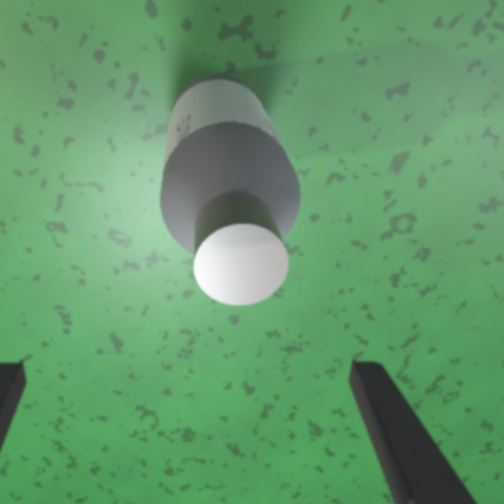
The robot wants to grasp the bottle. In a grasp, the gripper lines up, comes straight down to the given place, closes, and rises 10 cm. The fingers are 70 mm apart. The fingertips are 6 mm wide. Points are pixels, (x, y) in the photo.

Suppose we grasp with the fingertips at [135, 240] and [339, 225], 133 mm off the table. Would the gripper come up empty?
No
